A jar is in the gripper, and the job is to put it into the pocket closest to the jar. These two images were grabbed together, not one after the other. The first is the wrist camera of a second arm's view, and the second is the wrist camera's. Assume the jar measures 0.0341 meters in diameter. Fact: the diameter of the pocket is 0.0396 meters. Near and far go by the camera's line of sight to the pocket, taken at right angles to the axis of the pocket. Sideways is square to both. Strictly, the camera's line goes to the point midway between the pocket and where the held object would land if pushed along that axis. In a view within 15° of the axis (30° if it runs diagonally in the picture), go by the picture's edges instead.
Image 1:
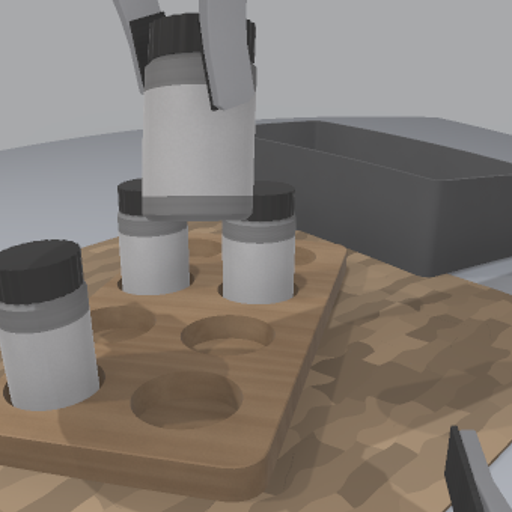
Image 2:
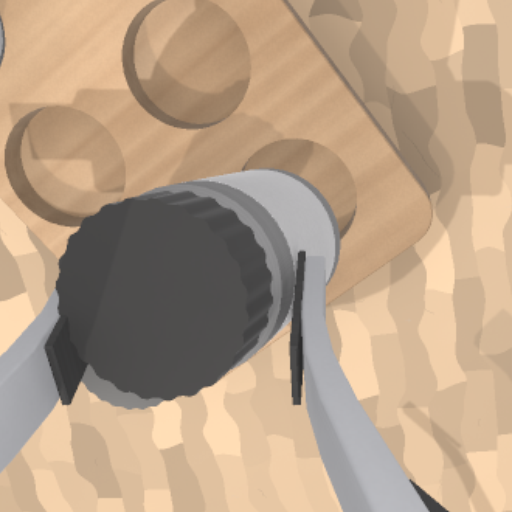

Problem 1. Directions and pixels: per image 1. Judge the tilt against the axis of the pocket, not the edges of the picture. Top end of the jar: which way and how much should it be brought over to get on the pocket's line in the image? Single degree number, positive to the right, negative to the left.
-2°

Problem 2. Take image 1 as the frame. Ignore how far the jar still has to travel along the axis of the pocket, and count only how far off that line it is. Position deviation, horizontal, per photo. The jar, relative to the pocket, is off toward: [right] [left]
Right

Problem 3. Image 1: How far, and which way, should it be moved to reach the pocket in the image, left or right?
6 mm left

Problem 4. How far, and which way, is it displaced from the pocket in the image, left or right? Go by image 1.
6 mm right

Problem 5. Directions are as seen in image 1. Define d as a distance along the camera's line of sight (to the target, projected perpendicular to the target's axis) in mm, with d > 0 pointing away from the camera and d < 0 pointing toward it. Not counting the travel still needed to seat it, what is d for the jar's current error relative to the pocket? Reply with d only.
3

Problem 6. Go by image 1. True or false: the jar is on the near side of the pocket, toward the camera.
False

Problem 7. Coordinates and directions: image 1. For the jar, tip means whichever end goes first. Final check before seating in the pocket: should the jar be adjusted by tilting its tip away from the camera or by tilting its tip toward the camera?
It should be adjusted by tilting its tip 13° away from the camera.

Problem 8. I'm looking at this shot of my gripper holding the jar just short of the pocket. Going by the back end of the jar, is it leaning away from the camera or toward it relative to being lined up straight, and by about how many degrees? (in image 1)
Away from the camera, 13°
